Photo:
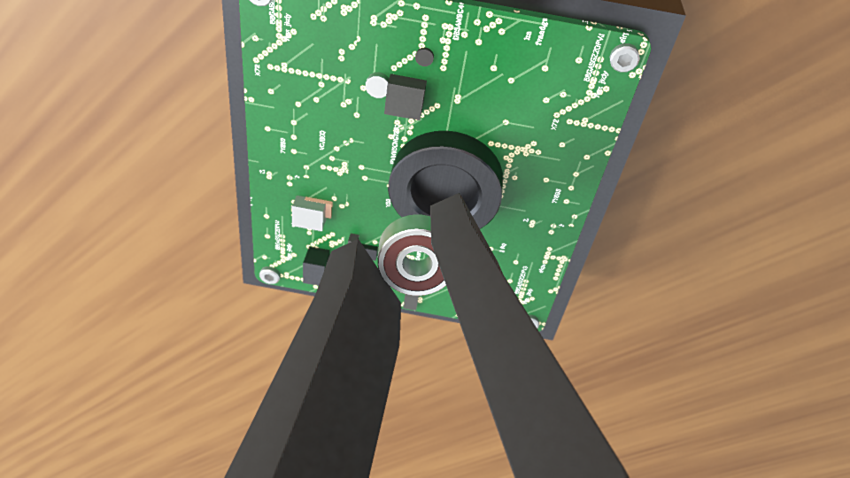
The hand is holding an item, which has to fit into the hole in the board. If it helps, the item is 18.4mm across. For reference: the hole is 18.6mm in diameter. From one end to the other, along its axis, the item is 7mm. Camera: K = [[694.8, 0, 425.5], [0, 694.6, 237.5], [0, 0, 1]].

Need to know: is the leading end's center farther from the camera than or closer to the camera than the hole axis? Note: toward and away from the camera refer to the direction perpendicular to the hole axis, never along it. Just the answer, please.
closer
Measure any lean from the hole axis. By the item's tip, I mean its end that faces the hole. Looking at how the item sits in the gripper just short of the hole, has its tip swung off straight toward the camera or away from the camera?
Its tip has swung 12° away from the camera.
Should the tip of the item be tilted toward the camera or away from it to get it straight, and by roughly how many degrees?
Toward the camera, 12°
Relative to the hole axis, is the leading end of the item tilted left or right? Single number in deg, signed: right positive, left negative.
-6
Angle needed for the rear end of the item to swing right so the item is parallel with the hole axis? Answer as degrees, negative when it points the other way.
-6
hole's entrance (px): [444, 195]
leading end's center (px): [417, 248]
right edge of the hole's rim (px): [478, 201]
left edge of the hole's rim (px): [410, 188]
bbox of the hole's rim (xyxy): [410, 167, 478, 221]
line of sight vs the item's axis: 32°
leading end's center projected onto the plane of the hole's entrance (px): [430, 180]
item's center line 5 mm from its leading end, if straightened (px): [414, 262]
